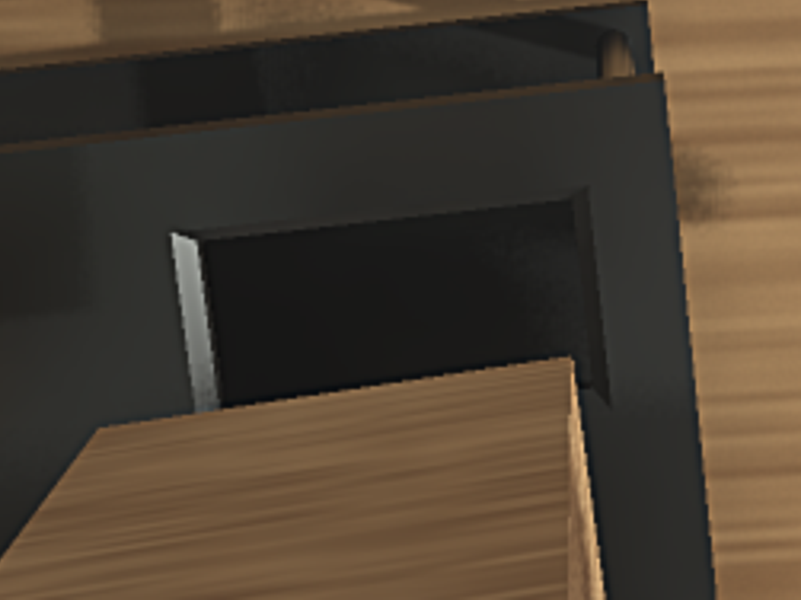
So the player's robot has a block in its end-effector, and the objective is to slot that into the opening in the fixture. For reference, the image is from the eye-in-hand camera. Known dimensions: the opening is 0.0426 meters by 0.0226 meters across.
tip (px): [354, 511]
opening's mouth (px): [394, 322]
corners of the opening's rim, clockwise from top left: [191, 247], [572, 204], [592, 396], [217, 440]
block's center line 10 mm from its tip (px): [330, 587]
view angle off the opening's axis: 29°
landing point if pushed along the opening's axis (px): [404, 343]
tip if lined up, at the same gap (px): [342, 485]
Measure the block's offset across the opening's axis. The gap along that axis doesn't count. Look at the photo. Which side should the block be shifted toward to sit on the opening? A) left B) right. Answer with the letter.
A
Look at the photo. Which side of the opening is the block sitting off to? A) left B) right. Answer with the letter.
B
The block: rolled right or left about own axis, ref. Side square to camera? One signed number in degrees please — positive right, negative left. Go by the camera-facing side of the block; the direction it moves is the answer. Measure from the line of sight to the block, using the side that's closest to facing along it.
-25
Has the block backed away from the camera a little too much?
Yes
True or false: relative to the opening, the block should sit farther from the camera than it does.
False
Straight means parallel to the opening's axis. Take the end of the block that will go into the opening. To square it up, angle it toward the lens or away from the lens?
Toward the lens
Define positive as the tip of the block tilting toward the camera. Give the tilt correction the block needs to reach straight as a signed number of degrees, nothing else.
3
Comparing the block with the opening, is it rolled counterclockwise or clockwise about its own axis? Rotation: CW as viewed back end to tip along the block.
counterclockwise
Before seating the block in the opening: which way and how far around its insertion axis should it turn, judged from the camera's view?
clockwise 2°
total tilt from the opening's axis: 3°
